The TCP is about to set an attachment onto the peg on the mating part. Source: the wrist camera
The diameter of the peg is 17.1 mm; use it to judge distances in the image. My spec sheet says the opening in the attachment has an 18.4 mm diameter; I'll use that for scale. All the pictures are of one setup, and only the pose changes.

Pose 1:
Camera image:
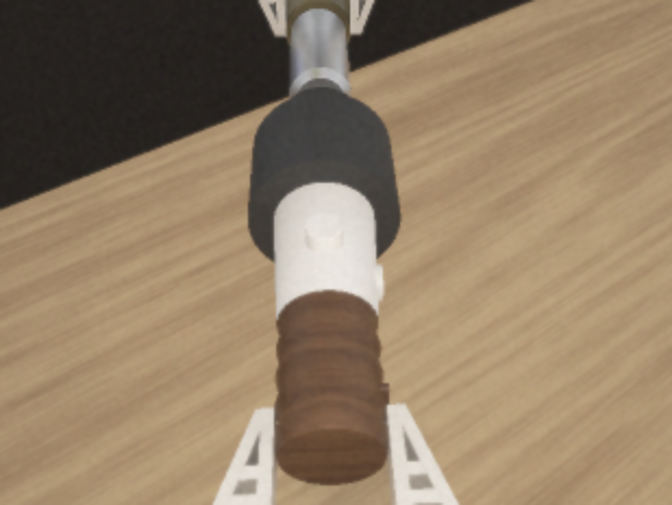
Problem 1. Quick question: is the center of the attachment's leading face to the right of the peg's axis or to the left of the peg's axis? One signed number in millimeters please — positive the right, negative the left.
-0.1

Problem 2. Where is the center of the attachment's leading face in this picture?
(320, 123)

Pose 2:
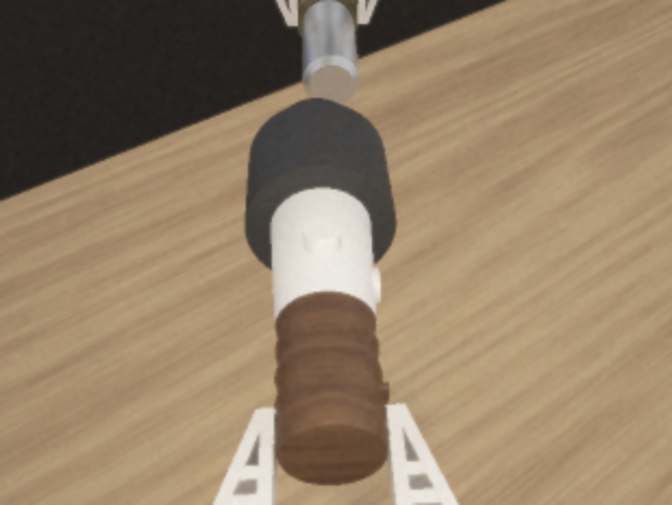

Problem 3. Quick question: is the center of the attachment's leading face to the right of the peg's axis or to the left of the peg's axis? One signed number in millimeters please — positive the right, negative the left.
-5.0

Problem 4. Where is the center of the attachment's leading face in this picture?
(315, 134)

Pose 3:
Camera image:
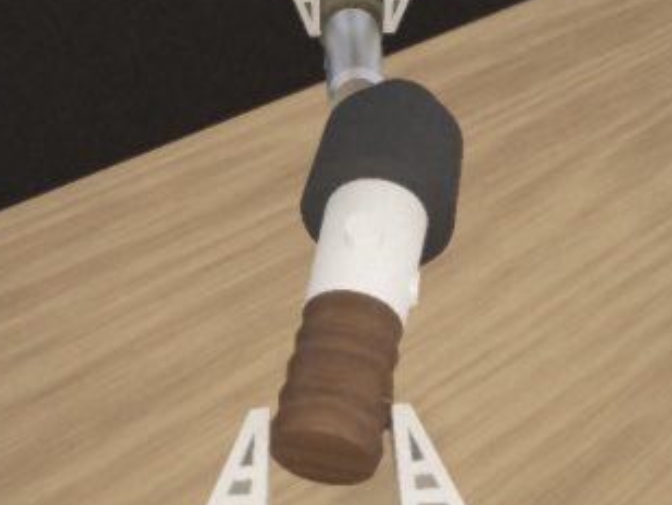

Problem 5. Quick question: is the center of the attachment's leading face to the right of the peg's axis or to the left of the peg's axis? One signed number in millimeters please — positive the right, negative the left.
+10.3

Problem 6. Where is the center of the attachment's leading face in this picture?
(399, 115)

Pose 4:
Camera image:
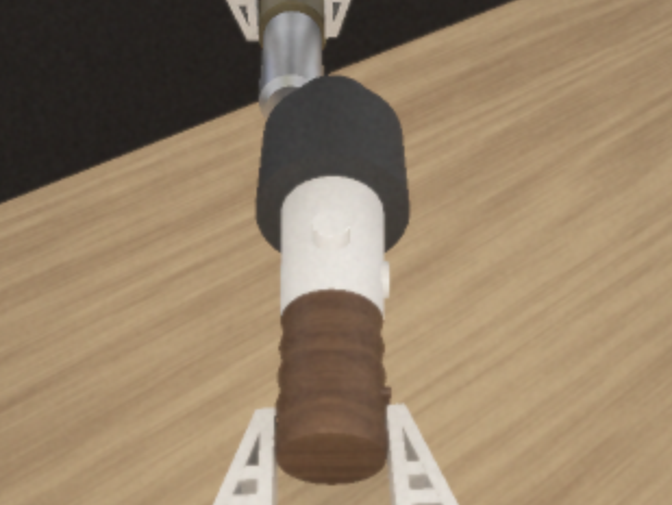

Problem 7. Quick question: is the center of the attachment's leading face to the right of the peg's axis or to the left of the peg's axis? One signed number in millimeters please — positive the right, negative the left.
+10.8

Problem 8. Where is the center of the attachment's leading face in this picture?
(332, 111)

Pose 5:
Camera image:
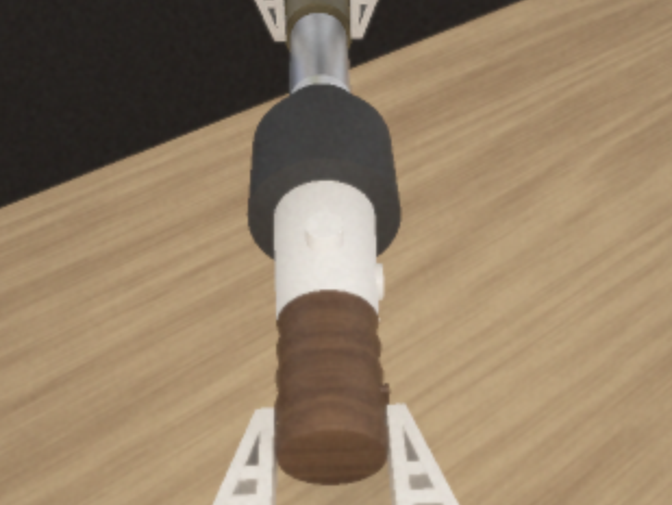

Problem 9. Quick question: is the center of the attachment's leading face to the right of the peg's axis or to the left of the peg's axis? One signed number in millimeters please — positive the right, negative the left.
0.0

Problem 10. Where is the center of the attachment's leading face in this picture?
(321, 120)

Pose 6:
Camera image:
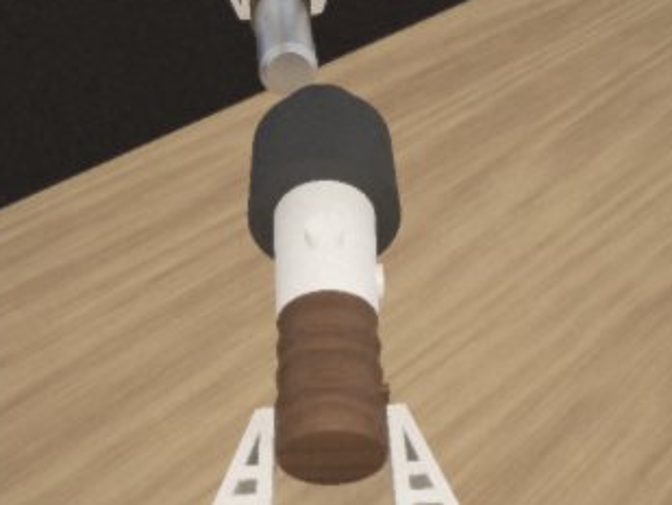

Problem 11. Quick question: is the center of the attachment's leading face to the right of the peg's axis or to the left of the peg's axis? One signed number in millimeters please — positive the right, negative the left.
+6.4

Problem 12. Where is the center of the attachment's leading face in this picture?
(321, 120)

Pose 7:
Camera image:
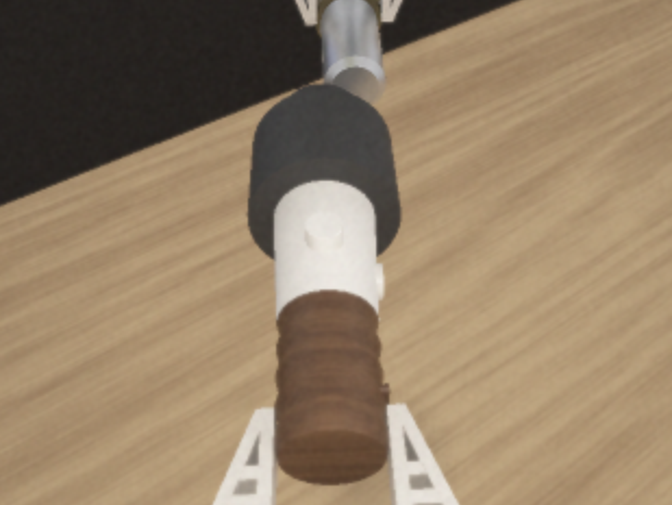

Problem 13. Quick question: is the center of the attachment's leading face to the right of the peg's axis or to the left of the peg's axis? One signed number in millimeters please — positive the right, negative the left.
-9.5

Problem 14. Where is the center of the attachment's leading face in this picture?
(321, 120)
